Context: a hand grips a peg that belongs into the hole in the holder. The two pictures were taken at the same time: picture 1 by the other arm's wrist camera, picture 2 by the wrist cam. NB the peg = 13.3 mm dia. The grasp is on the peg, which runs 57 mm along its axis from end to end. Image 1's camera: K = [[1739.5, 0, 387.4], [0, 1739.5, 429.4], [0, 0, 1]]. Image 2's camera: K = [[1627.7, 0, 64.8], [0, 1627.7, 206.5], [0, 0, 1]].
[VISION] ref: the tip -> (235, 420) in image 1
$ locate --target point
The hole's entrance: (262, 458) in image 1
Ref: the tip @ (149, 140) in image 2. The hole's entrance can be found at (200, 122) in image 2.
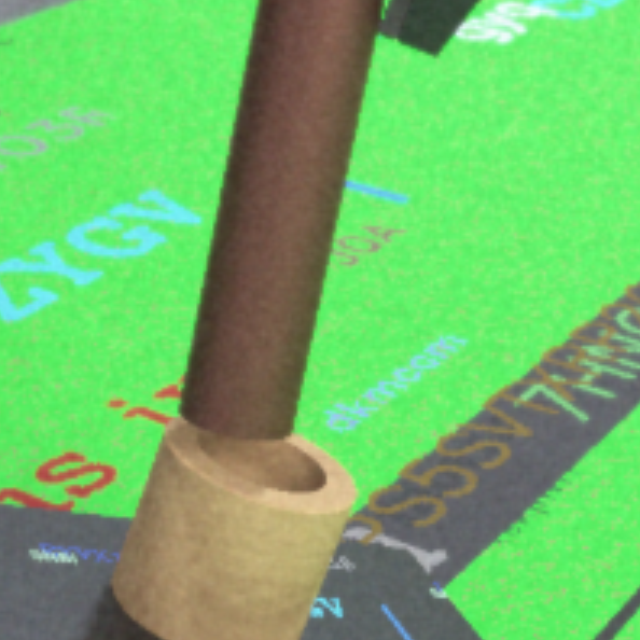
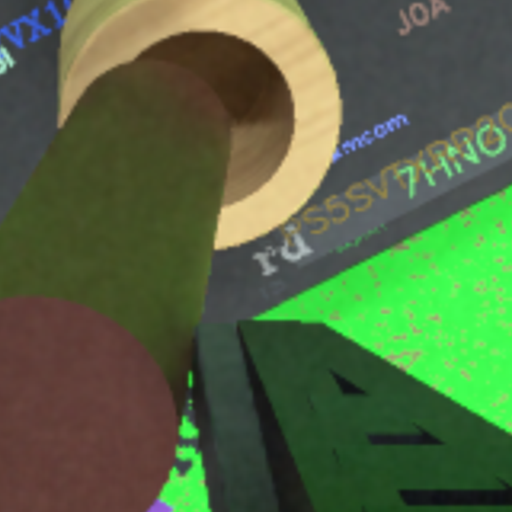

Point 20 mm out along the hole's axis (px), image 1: (321, 301)
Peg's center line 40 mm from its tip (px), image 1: (306, 69)
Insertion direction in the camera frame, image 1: [-0.35, 0.87, 0.34]
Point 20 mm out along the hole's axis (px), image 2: (223, 209)
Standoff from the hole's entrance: 3.4 mm
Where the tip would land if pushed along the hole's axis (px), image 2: (147, 127)
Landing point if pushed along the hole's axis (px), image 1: (226, 446)

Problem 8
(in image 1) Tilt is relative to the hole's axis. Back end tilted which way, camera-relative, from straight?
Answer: Away from the camera.

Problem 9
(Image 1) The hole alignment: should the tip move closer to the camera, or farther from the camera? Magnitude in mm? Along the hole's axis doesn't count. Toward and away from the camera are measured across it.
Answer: Farther, 0.5 mm

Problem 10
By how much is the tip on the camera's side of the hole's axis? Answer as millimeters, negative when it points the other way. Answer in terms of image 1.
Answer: 0.5

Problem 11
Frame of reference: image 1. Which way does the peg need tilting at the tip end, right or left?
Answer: Left

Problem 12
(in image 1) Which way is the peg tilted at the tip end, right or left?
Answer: Right

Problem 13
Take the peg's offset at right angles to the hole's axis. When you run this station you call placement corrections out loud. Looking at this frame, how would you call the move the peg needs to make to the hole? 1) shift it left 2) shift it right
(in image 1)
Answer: 2
